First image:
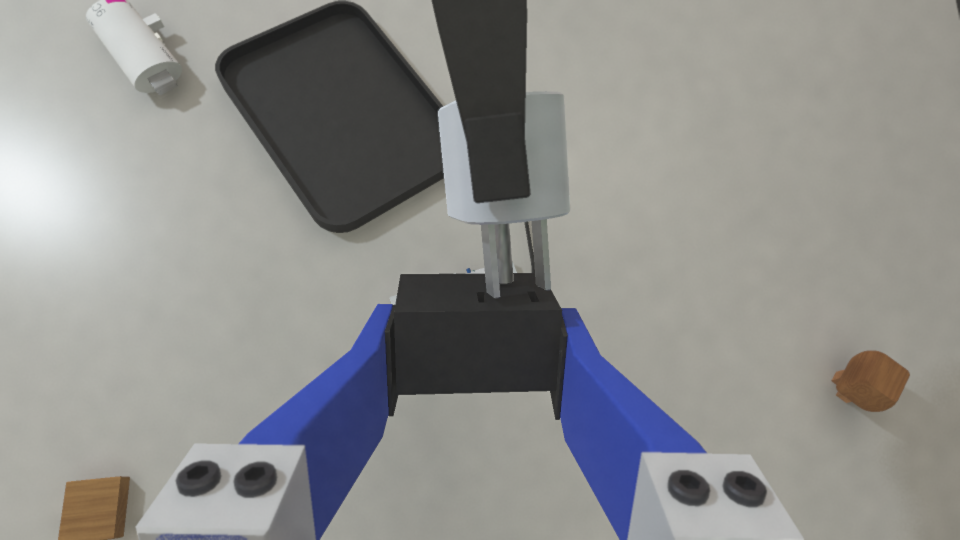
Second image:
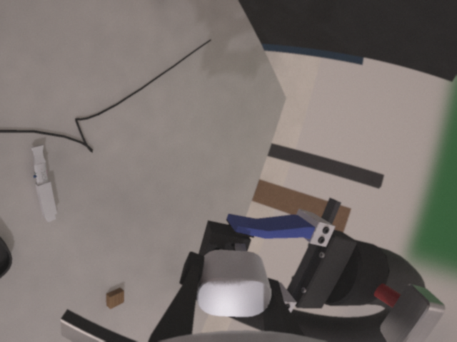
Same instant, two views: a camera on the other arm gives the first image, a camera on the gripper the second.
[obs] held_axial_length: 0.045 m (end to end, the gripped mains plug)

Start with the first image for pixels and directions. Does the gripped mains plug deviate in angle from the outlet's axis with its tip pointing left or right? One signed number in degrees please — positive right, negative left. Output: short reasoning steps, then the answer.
Tip at (511, 287)
20 mm back along its center line: (505, 207)
If it were straight, that would be at (514, 208)
The difference has a component of 9.3 px left
At about 4.19 px/mm, that's 9.3 / 4.19 = 2.2 mm
Its tail end leans asin(2.2 / 20) = 6° that way, so its tip points right
=> 6

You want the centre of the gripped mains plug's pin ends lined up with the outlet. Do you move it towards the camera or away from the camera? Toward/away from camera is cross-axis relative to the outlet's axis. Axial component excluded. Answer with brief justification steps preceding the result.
The first image: tip at (511, 287), outlet at (504, 289)
The second image: tip at (230, 252), outlet at (225, 252)
Let g be the gap along the axis, d the offset away from the first image's camera, and s the offset to the right in the first image
s ≈ 1.7 mm
In the first image it looks 0.4 mm out along the axis: 0.93 g + 0.35 d = 0.4
In the second image it looks 0.8 mm out along the axis: 0.5 g - 0.58 d - 0.64 s = 0.8
Solving: g = 1.2 mm, d = -2.2 mm
=> away

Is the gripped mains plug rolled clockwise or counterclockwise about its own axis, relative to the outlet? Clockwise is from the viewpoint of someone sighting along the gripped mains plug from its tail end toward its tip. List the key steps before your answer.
Across its tip, its midline runs from (484, 292) to (538, 283)
Matched to the outlet, that would run from (483, 290) to (540, 285)
So it's rolled about 11° counterclockwise
=> counterclockwise

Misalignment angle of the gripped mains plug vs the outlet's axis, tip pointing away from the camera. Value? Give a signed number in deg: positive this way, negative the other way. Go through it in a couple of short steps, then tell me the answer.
Tip at (511, 287)
20 mm back along its center line: (505, 207)
If it were straight, that would be at (514, 208)
The difference has a component of 2.2 px away from the camera
At about 0.92 px/mm, that's 2.2 / 0.92 = 2.4 mm
Its tail end leans asin(2.4 / 20) = 7° that way, so its tip points towards the camera
=> -7

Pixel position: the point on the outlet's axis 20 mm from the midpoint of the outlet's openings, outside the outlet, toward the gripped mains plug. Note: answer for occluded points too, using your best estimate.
(507, 211)

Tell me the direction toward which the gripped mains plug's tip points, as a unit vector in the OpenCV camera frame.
[0.08, 0.98, 0.19]

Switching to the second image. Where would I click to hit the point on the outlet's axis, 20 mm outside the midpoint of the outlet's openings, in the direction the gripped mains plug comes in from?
(232, 269)

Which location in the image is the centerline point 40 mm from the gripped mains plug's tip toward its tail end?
(233, 293)

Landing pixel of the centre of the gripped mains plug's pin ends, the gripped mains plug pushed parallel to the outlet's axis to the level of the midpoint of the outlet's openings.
(230, 251)

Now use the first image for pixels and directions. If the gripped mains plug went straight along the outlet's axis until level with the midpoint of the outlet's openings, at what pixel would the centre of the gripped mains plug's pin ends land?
(511, 292)

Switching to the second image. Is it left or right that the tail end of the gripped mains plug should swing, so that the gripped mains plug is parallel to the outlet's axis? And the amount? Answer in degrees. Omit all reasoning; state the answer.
right, 9 deg
